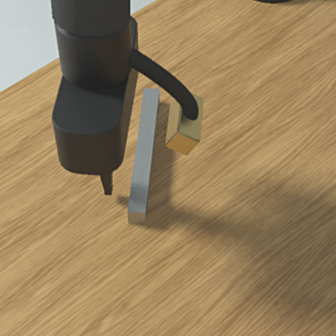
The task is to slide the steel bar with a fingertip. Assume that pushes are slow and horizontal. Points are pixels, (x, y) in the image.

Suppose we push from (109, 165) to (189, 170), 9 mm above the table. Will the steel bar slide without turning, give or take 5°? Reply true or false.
false
